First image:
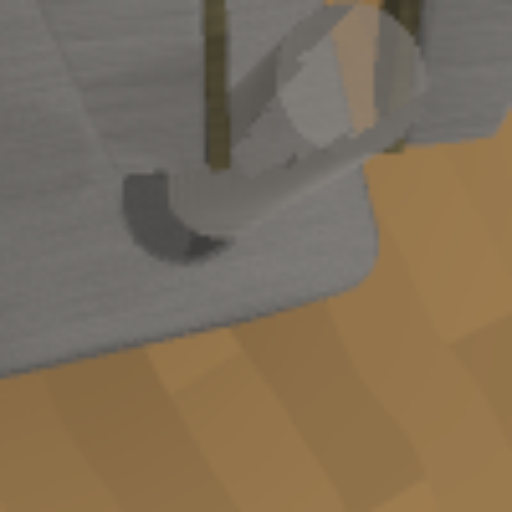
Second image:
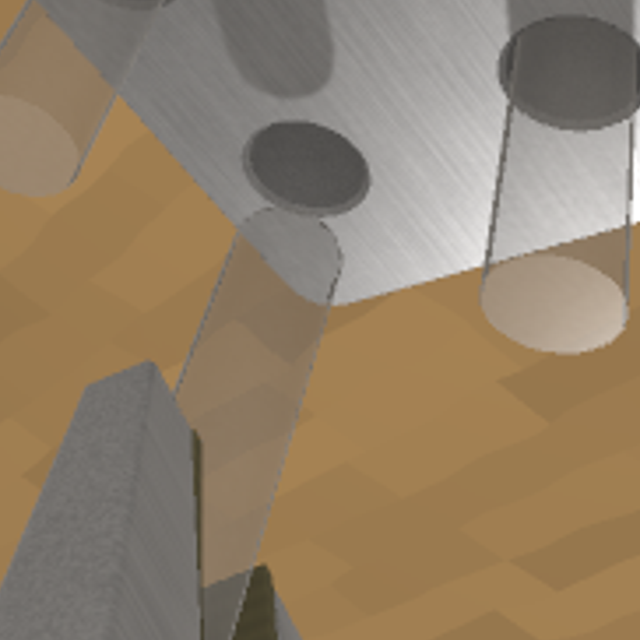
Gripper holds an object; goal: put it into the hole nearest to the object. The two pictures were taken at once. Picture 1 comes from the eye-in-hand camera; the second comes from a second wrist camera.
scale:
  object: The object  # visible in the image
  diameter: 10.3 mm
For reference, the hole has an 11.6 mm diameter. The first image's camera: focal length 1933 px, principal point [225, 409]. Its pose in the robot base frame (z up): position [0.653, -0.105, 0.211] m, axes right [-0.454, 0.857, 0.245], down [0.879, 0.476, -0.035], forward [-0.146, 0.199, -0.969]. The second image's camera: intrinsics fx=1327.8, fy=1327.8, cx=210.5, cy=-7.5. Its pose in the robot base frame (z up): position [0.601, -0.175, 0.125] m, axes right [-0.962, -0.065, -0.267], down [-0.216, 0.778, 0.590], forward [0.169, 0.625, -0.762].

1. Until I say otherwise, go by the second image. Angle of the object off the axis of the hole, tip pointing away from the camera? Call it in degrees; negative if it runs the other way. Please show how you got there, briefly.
Tip at [291, 243]
20 mm back along its center line: [231, 415]
If it were straight, that would be at [236, 423]
The difference has a component of 5.8 px nearer to the camera
At about 7.05 px/mm, that's 5.8 / 7.05 = 0.8 mm
Its tail end leans asin(0.8 / 20) = 2° that way, so its tip points further from the camera
=> +2
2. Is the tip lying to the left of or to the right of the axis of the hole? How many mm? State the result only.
right, 0.7 mm
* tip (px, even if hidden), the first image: [217, 182]
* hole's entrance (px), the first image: [183, 197]
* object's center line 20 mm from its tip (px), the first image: [265, 145]
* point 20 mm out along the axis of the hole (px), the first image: [236, 163]
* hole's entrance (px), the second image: [305, 170]
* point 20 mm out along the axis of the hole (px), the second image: [256, 330]
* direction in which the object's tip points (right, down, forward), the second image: [0.29, -0.55, 0.78]
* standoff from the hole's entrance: 8.7 mm
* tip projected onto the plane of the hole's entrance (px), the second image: [310, 178]
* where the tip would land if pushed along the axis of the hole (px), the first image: [195, 196]
